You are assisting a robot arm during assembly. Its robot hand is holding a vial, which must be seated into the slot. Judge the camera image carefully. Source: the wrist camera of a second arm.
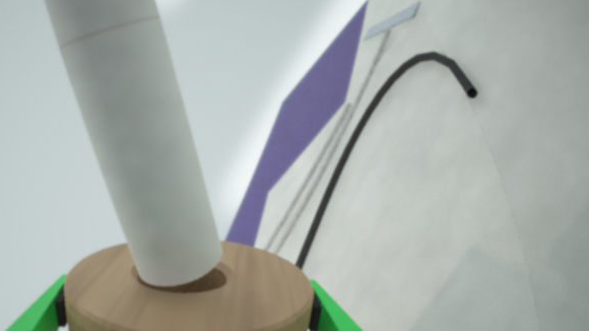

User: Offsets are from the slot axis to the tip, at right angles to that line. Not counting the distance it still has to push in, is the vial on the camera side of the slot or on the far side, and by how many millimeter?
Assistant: On the camera side, 7 mm.

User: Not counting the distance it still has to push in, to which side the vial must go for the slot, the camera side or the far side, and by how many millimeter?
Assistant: To the far side, 7 mm.

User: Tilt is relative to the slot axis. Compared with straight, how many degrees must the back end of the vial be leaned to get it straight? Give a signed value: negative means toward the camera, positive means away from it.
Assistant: +11°

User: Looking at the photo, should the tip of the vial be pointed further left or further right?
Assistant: It should be pointed further left.

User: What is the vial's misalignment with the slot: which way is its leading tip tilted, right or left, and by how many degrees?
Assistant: Right, 16 degrees
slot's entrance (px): (182, 271)
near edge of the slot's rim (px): (181, 290)
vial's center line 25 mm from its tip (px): (155, 182)
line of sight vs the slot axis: 68°
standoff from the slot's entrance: 6 mm
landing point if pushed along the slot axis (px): (180, 280)
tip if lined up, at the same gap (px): (182, 254)
